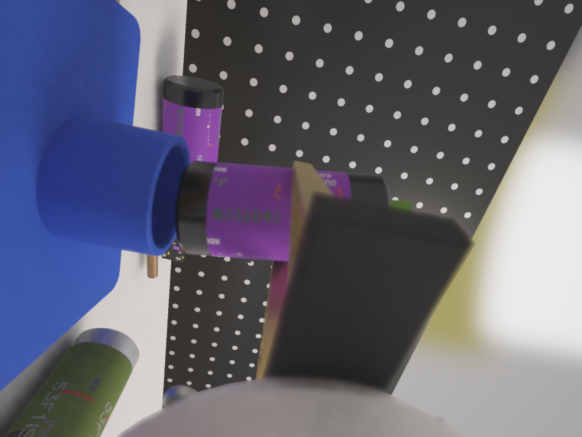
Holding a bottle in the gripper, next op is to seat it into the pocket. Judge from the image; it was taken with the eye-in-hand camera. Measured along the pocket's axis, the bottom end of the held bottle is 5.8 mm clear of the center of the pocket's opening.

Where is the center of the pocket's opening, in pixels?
(172, 196)

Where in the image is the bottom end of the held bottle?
(188, 207)

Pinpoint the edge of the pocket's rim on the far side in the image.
(184, 199)

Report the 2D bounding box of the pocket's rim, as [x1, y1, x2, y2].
[152, 146, 187, 246]

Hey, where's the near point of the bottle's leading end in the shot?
(175, 205)

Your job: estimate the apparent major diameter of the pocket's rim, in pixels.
101 px

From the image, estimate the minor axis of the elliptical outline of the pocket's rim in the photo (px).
30 px

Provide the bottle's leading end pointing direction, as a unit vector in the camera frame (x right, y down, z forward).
[-1.00, -0.07, -0.04]

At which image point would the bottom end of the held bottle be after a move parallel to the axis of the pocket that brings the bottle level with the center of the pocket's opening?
(174, 204)

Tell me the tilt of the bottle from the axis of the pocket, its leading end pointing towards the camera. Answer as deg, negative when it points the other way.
-3

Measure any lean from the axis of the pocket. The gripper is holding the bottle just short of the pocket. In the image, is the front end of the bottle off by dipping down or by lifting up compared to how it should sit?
down

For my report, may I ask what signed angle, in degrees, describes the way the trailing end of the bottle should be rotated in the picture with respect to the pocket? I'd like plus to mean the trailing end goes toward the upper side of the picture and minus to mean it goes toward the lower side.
-7°

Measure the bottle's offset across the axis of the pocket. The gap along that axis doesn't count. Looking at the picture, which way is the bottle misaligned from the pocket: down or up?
Down

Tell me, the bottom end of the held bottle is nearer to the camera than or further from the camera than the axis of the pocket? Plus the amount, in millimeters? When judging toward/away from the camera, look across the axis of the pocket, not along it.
further, 5.6 mm

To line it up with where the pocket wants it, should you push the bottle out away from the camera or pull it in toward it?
Pull in

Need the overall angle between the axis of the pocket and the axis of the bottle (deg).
7 deg
